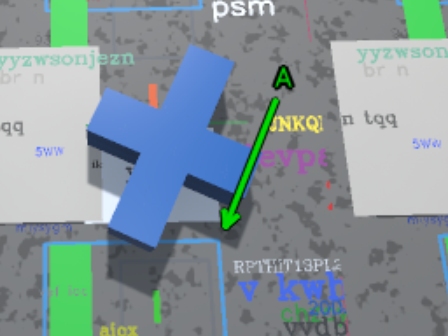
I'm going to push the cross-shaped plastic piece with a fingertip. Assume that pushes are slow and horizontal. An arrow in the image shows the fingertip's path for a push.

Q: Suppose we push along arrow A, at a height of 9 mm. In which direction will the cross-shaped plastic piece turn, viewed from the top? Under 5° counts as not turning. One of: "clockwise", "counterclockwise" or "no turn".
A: clockwise
